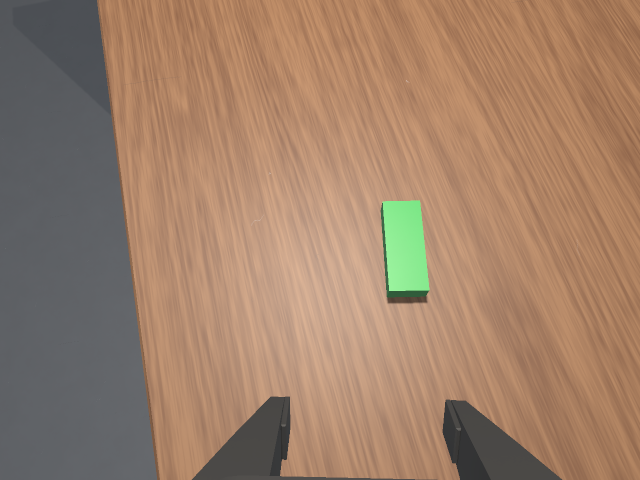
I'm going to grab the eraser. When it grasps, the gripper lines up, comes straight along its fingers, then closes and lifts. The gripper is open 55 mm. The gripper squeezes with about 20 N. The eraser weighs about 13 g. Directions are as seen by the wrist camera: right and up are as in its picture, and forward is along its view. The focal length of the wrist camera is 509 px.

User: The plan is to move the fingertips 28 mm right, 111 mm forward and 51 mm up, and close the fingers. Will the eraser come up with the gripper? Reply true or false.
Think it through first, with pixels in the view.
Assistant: Open fingertips: (350, 259) and (445, 261)
Their height above the table: 11 mm
Way in: clear.
The fingers overlap it by 8 mm from their tips.
Width at the pads: 22 mm
Once gripped, the pads press on it head-on.
Weight: about 13 g
Center of mass: (403, 248)
The pads can hold that.
Answer: true
